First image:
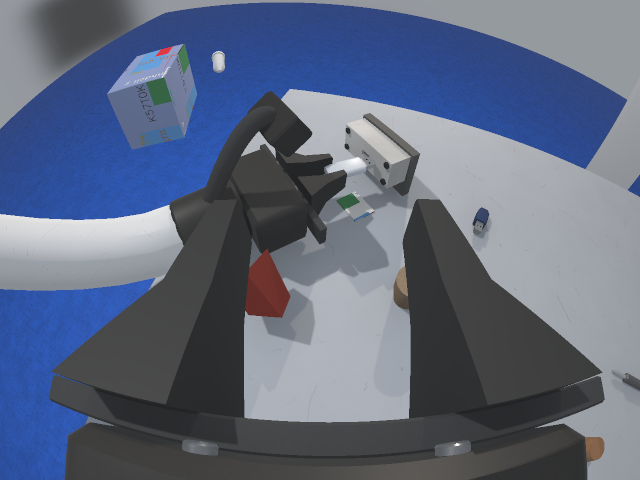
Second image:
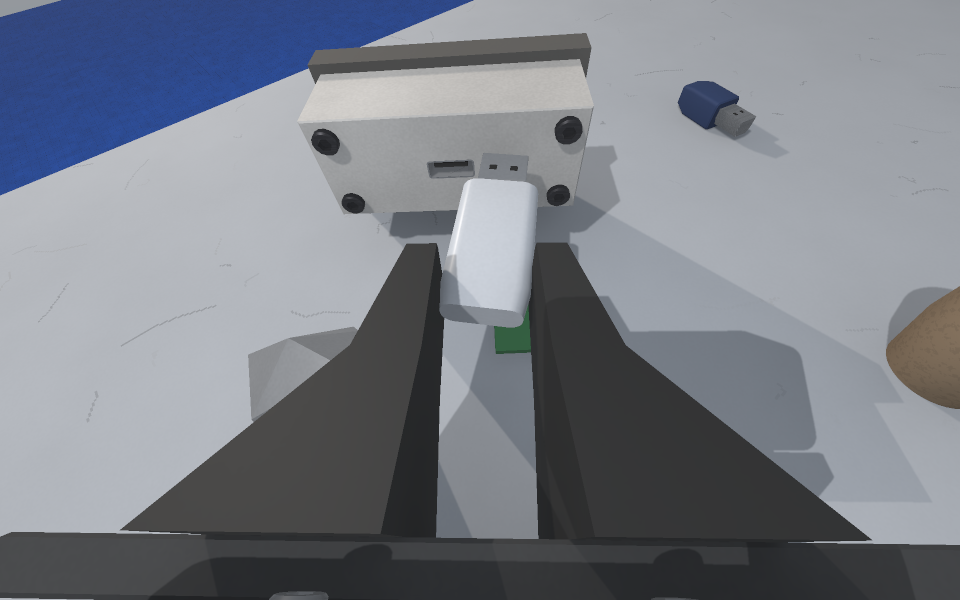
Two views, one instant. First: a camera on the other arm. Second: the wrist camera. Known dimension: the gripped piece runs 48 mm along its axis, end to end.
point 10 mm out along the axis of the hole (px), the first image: (357, 158)
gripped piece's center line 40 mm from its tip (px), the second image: (486, 282)
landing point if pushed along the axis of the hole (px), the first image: (375, 160)
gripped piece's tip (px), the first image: (372, 161)
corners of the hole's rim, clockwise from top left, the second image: (427, 162), (472, 160), (473, 175), (430, 177)
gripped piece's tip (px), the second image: (505, 160)
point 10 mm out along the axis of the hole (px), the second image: (449, 193)
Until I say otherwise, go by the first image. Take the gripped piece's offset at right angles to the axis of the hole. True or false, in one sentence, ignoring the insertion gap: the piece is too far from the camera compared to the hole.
False, it is not too far from the camera.
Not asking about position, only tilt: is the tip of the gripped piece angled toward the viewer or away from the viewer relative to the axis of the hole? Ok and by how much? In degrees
toward, 5°
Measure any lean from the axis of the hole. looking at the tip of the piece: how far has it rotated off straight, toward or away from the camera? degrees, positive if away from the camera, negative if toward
-5°
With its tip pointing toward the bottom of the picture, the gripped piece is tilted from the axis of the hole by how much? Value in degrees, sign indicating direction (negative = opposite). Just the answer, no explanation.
+5
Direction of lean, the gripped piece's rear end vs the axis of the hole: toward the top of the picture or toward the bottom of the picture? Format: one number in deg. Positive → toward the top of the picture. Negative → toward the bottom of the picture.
+5
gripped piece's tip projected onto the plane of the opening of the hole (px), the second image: (505, 152)
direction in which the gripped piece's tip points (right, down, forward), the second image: [0.14, -0.83, 0.54]
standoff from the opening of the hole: 4 mm
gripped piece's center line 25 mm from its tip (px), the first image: (349, 167)
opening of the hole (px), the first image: (365, 155)
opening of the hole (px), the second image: (451, 169)
